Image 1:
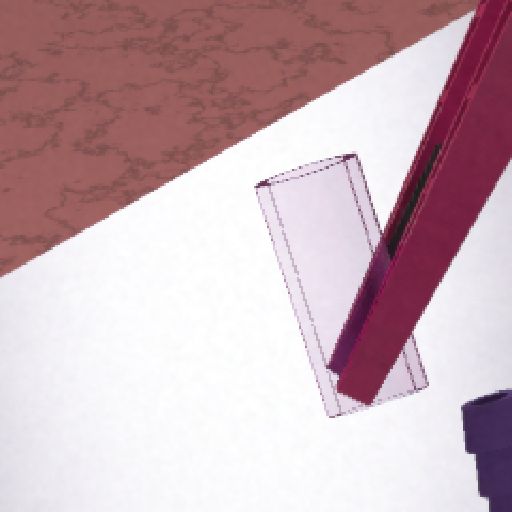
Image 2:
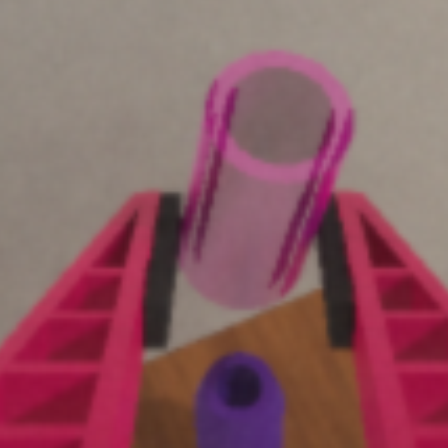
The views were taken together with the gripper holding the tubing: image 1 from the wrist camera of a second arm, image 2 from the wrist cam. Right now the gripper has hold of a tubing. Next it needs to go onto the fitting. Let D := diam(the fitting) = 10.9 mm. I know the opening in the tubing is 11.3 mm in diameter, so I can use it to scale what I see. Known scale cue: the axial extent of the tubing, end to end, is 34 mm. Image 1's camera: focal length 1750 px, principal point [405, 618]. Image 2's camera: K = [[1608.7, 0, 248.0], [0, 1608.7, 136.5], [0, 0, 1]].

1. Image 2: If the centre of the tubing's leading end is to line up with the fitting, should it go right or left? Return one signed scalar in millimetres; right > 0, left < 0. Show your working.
Leading end at [240, 251], fitting at [239, 386]
Gap along the axis ≈ 4.5 mm
Pushed straight on, it lands at [241, 266]
Its miss has a component of 3.5 px right
Scale that way ≈ 8.39 px/mm
Offset = 3.5 / 8.39 = 0.4 mm
Answer: -0.4

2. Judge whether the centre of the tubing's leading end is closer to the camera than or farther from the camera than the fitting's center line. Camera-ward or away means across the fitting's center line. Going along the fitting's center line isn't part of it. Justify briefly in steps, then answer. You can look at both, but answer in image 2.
Image 2: leading end at [240, 251], fitting at [239, 386]
Image 1: leading end at [378, 402], fitting at [489, 399]
Let g be the gap along the axis, d the offset away from image 2's camera, and s the offset to the right in image 2
s ≈ 0.4 mm
In image 2 it looks 15.9 mm out along the axis: 0.34 g + 0.94 d = 15.9
In image 1 it looks 4.1 mm out along the axis: 0.98 g - 0.02 d + 0.18 s = 4.1
Solving: g = 4.4 mm, d = 15.3 mm
Answer: farther

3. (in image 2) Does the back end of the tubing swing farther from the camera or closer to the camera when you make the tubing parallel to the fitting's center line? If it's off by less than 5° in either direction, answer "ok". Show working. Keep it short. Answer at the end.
Leading end at [240, 251]
30 mm back along its center line: [275, 133]
If it were straight, that would be at [239, 130]
The difference has a component of 2.2 px closer to the camera
At about 8.55 px/mm, that's 2.2 / 8.55 = 0.3 mm
Its back end leans asin(0.3 / 30) = 1° that way, so its leading end points farther from the camera
Answer: ok

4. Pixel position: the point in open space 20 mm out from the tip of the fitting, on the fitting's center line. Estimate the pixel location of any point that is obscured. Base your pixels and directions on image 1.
[449, 263]

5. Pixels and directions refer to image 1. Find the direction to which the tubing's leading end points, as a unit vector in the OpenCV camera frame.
[0.30, 0.94, 0.17]

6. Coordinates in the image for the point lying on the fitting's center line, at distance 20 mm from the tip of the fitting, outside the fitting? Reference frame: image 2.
[238, 322]

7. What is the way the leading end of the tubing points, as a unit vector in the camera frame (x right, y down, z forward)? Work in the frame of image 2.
[-0.12, 0.47, 0.88]

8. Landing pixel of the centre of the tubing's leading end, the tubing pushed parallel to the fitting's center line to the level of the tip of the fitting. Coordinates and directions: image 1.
[388, 432]

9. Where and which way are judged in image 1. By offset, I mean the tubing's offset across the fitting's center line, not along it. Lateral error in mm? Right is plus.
-15.3 mm

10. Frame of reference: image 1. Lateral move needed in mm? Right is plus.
15.3 mm
